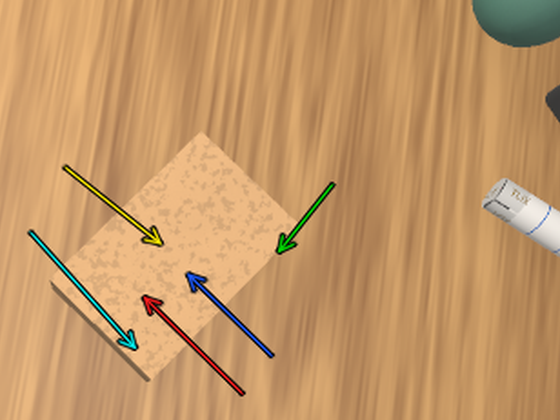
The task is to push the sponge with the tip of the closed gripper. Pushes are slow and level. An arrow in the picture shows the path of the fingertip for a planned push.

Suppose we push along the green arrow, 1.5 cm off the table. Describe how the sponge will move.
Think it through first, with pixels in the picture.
The push goes from (332, 184) to (279, 251).
In the picture, it goes mostly down.
The center of mass is at (173, 258).
The push's line passes right of the center of mass.
Pushing down, right of the center of mass, turns it clockwise.
Answer: It slides, and turns clockwise by about 15° (seen from above).
